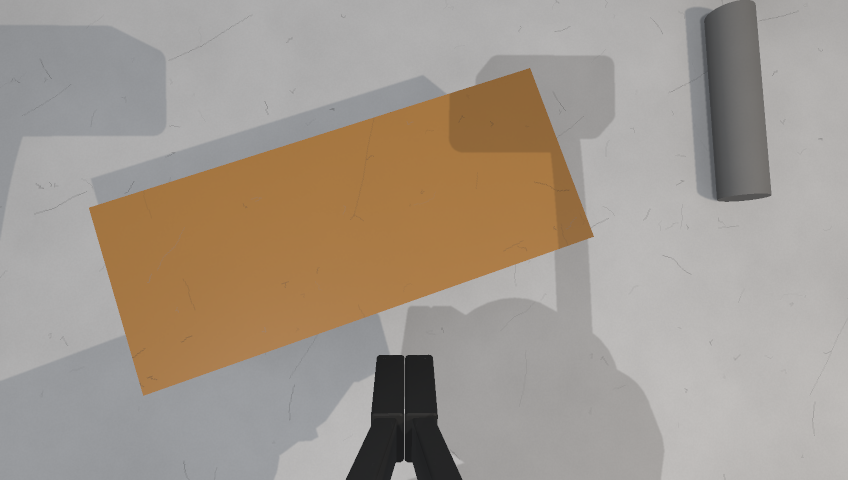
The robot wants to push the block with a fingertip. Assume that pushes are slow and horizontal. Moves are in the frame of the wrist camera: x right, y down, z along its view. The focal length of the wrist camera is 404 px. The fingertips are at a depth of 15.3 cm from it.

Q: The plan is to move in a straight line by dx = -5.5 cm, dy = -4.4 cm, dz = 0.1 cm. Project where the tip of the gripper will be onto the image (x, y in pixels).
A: (261, 261)

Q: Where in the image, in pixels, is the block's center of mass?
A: (358, 232)

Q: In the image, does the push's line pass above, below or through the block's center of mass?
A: Below it

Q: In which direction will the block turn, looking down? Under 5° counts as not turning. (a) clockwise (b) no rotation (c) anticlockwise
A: a

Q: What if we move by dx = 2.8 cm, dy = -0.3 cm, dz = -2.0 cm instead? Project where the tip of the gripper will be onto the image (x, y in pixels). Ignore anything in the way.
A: (487, 389)

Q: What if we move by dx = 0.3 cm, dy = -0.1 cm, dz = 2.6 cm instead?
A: (414, 355)
